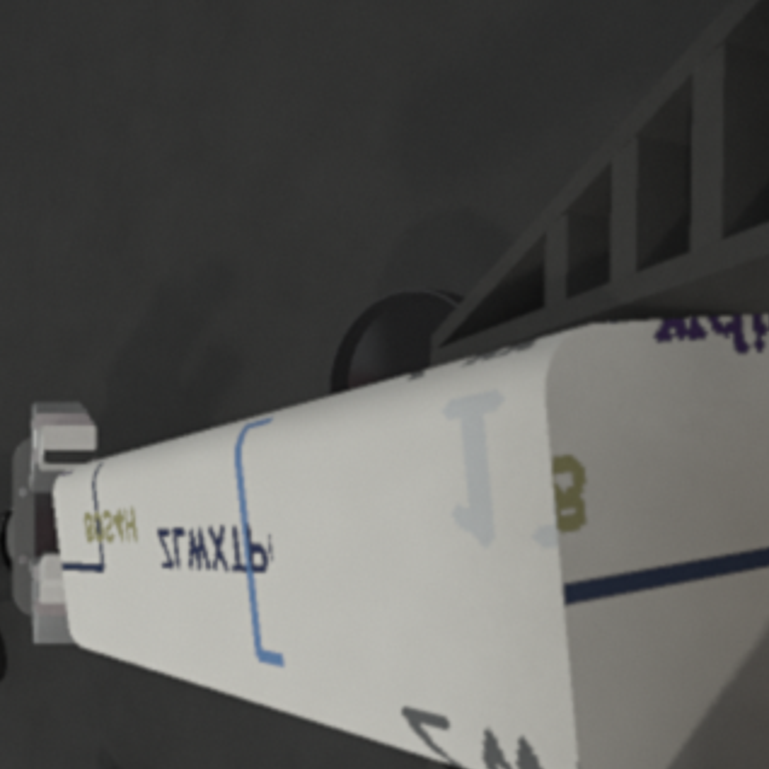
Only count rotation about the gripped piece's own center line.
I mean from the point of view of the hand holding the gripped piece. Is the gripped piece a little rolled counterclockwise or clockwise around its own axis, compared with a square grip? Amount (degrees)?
Counterclockwise, 7.4°
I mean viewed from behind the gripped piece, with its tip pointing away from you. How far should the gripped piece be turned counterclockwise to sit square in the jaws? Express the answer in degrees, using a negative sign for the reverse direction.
-7.4
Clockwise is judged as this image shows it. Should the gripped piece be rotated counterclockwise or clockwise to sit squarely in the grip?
Clockwise
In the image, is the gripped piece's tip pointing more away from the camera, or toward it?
Away
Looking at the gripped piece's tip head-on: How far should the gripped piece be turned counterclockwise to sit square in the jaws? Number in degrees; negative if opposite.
+7.4
